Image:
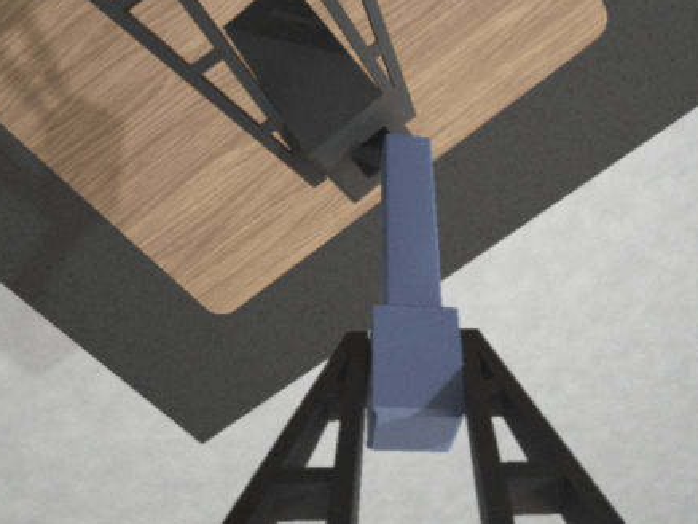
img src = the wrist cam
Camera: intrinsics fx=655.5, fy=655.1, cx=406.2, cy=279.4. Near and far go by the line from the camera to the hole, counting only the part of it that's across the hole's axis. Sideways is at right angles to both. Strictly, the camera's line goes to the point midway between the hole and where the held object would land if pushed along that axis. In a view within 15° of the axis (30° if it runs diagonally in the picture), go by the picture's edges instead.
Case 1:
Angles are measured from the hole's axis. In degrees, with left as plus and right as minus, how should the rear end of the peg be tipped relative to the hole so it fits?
-23°
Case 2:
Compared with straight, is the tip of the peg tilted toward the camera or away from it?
The tip is tilted 14° away from the camera.
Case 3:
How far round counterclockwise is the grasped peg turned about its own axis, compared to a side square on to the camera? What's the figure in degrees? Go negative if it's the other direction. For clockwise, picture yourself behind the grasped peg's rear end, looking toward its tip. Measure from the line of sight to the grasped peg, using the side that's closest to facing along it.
-8
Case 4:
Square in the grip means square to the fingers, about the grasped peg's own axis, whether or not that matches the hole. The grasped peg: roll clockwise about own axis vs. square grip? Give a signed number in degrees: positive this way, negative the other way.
8
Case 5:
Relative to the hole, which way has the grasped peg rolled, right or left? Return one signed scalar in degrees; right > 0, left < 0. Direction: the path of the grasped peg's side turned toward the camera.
34
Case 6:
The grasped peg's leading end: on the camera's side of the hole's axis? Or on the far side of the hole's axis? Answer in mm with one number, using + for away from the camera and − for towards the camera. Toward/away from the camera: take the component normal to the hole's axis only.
-6.2
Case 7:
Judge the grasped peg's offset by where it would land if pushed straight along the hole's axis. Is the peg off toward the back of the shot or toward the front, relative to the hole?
Toward the front
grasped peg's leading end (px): (405, 153)
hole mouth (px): (376, 153)
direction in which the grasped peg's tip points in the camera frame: [-0.02, -0.78, 0.62]
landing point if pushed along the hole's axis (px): (384, 126)
